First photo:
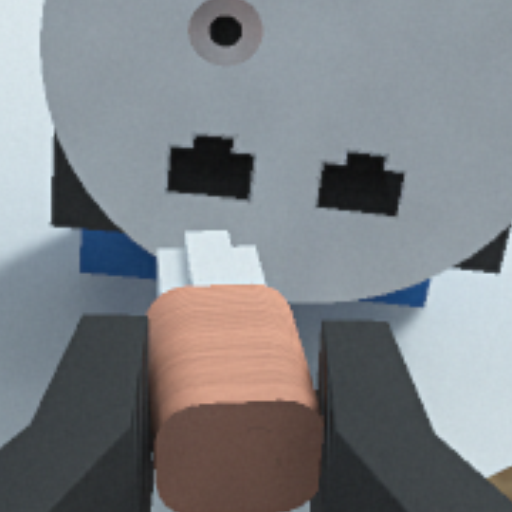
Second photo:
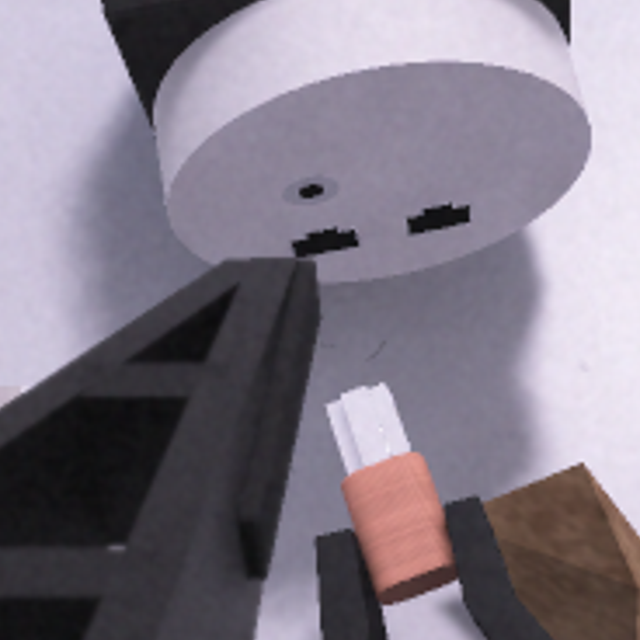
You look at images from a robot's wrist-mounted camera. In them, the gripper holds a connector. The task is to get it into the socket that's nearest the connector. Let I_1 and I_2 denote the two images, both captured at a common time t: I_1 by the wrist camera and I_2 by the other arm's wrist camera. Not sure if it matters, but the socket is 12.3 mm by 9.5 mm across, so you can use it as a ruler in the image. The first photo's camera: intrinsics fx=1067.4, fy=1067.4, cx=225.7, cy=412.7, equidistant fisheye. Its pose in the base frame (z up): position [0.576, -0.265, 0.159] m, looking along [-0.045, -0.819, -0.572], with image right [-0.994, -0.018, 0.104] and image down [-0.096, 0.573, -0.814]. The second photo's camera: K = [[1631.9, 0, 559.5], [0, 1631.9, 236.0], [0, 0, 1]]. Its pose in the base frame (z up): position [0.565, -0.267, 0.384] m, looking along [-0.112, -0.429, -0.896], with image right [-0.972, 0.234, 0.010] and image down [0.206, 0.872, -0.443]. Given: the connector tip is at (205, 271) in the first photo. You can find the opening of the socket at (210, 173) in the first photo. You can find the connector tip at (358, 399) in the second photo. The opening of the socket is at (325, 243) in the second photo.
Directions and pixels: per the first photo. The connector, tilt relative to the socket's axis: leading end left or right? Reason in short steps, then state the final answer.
Leading end at (205, 271)
30 mm back along its center line: (232, 417)
If it were straight, that would be at (195, 415)
The difference has a component of 37.5 px right
At about 10.41 px/mm, that's 37.5 / 10.41 = 3.6 mm
Its tail end leans asin(3.6 / 30) = 7° that way, so its leading end points left
=> left
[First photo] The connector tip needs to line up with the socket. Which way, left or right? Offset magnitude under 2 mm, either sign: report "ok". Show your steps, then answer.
Leading end at (205, 271), socket at (210, 173)
Gap along the axis ≈ 33.5 mm
Pushed straight in, it lands at (213, 167)
Its miss has a component of 3.2 px right
Scale that way ≈ 6.79 px/mm
Offset = 3.2 / 6.79 = 0.5 mm
=> ok
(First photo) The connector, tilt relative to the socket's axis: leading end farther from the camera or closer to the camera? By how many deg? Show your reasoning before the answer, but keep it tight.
Leading end at (205, 271)
30 mm back along its center line: (232, 417)
If it were straight, that would be at (195, 415)
The difference has a component of 0.6 px farther from the camera
At about 8.51 px/mm, that's 0.6 / 8.51 = 0.1 mm
Its tail end leans asin(0.1 / 30) = 0° that way
=> 0 degrees
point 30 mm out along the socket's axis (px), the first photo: (202, 264)
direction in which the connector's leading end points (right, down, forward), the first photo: [-0.10, -0.58, 0.81]
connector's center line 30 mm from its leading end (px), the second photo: (408, 548)
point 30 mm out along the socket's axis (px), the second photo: (353, 384)
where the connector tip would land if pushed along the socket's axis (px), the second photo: (327, 241)
